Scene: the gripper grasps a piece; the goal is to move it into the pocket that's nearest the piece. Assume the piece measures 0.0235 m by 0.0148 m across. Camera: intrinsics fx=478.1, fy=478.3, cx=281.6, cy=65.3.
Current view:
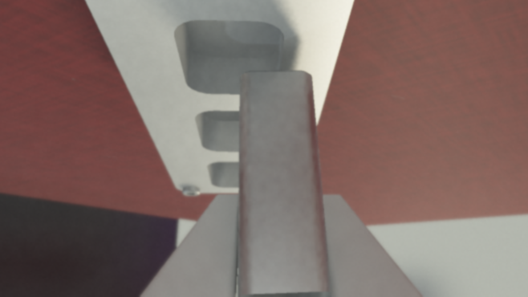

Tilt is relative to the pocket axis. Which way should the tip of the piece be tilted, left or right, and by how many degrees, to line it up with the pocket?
Right, 2 degrees
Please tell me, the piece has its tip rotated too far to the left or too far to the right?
Too far to the left.
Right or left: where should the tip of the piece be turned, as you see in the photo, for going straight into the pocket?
right
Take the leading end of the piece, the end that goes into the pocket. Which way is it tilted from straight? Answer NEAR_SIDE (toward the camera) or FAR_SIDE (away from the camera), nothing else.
FAR_SIDE
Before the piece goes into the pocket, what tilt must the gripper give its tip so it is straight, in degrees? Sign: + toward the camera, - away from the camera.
+3°
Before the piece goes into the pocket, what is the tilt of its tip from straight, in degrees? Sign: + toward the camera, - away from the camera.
-3°
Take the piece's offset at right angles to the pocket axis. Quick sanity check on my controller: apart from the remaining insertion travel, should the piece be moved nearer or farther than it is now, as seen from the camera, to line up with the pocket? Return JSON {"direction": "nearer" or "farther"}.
{"direction": "nearer"}
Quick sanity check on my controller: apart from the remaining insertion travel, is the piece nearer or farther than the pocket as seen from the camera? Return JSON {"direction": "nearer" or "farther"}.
{"direction": "farther"}
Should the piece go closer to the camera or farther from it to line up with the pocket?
Closer
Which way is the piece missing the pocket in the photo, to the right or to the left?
It's missing it to the right.
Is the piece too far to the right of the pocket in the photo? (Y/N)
Y
